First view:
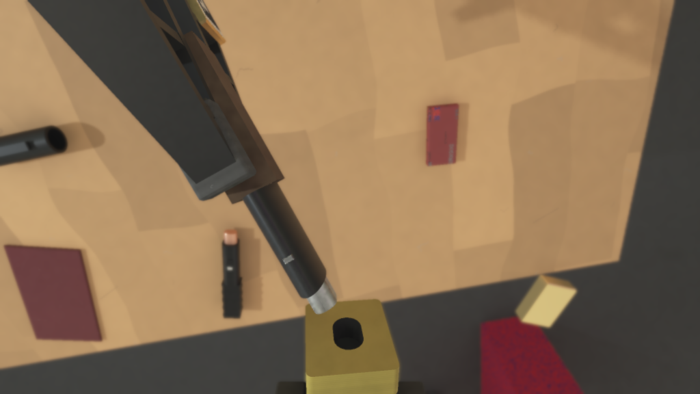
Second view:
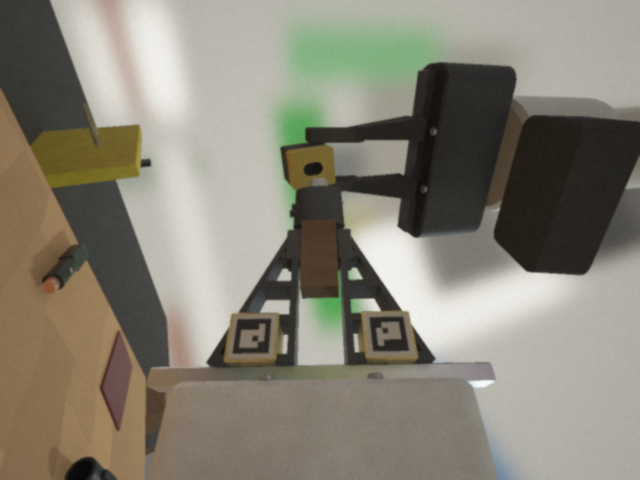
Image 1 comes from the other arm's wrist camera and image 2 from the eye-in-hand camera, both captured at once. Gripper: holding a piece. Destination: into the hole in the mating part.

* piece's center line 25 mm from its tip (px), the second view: [318, 219]
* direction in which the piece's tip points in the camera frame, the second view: [-0.01, -0.81, 0.59]
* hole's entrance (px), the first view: [347, 332]

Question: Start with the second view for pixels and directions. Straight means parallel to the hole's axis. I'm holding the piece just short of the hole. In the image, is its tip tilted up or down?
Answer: Up
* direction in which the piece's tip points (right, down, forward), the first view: [0.48, 0.87, 0.09]
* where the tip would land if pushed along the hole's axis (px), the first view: [327, 333]

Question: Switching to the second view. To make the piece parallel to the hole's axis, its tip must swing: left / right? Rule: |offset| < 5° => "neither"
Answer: left

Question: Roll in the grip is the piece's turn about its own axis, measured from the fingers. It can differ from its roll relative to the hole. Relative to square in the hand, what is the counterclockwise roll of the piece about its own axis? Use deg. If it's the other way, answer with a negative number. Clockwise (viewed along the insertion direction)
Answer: 2
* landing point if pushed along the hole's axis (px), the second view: [313, 178]
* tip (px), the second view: [318, 181]

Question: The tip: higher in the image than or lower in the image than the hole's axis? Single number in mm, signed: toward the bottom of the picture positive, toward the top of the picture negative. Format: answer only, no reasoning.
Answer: 4.8

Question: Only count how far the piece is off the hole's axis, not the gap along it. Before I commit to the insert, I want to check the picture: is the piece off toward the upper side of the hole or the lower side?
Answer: It's off toward the lower side in the picture.
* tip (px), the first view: [326, 304]
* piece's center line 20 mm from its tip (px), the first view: [282, 227]
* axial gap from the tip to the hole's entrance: 8.3 mm
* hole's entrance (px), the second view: [313, 169]
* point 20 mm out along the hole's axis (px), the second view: [325, 177]
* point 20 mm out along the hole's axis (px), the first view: [348, 259]

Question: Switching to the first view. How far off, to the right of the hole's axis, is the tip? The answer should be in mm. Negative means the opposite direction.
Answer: -4.8

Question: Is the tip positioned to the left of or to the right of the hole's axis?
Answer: left
